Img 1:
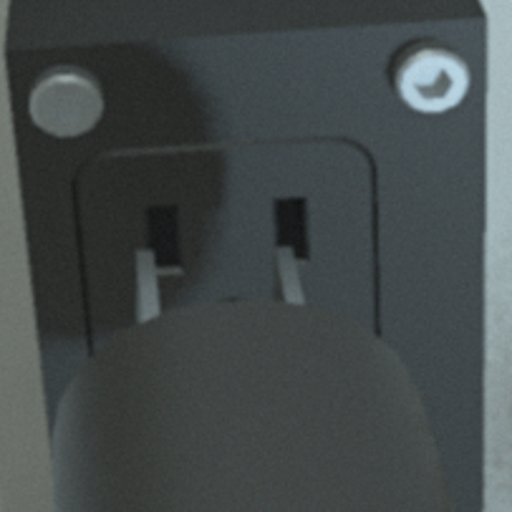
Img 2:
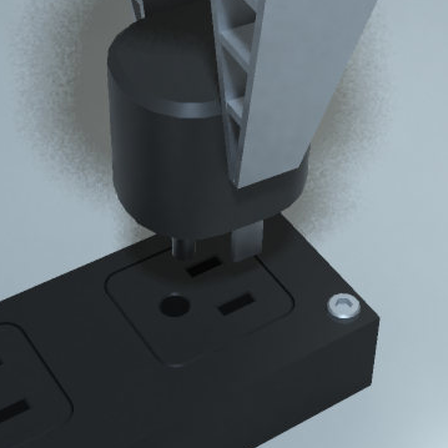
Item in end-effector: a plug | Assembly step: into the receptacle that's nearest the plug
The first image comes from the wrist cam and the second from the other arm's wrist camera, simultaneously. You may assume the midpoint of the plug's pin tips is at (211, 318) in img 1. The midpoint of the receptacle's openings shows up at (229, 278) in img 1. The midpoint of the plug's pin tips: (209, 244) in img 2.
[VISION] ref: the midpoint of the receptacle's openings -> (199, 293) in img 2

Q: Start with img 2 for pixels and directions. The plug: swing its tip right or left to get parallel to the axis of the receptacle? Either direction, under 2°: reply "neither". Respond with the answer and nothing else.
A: neither

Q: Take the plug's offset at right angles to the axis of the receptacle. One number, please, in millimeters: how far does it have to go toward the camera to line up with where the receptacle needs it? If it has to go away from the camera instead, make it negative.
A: +4 mm

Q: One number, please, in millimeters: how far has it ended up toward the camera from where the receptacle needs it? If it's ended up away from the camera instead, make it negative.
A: -4 mm

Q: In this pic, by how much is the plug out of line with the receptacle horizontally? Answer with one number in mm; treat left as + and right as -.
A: -2 mm

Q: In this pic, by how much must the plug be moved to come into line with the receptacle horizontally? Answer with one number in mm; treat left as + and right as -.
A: +2 mm

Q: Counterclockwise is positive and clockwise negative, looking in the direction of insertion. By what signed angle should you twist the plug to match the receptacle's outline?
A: +5°

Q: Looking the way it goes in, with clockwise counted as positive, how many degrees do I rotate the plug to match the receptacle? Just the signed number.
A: -5

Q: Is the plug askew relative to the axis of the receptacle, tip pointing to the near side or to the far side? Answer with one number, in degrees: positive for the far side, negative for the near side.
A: +2

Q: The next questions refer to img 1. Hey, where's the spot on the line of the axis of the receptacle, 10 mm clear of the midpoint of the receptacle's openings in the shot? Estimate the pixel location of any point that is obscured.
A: (237, 348)

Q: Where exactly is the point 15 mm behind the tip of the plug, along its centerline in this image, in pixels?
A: (229, 439)

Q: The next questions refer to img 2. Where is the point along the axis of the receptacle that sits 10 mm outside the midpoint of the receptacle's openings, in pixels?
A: (198, 260)

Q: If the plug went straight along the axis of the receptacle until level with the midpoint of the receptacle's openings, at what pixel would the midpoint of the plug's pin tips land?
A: (209, 279)

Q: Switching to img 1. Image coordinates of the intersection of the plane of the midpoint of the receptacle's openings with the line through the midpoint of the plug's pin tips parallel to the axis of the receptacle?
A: (204, 246)
